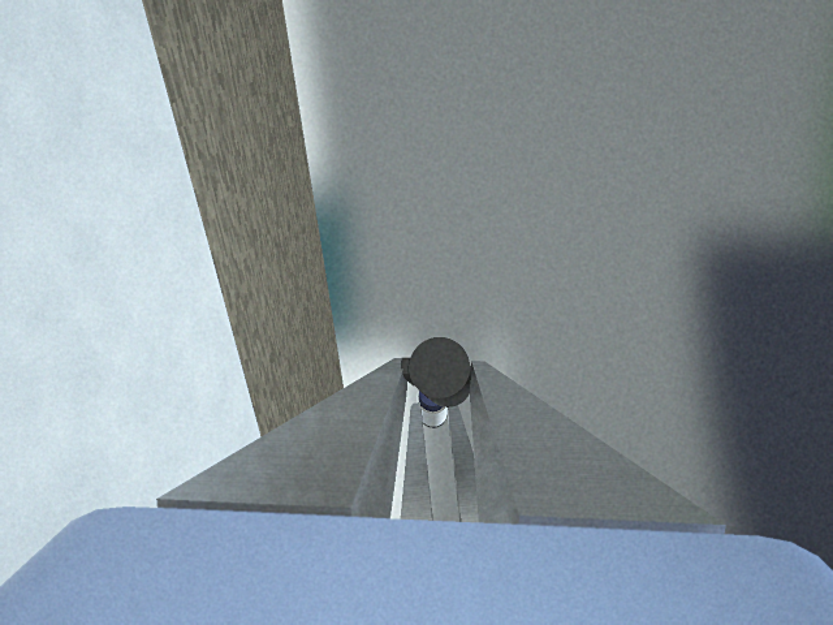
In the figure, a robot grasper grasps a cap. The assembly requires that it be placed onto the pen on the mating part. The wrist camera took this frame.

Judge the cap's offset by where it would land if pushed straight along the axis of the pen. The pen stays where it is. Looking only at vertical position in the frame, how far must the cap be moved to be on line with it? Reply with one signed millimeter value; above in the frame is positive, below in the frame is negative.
+2.0 mm
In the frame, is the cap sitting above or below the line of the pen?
Below
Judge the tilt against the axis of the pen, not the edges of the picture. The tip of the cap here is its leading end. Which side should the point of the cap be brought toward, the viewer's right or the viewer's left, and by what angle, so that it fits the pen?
The viewer's left, 5°
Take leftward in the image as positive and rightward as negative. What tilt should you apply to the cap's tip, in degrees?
5°
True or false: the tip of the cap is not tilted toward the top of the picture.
False
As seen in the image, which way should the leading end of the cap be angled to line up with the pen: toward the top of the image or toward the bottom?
bottom
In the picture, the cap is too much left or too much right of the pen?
Too much right
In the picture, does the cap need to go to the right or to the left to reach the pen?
It needs to go to the left.
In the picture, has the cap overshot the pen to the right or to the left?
It has overshot to the right.
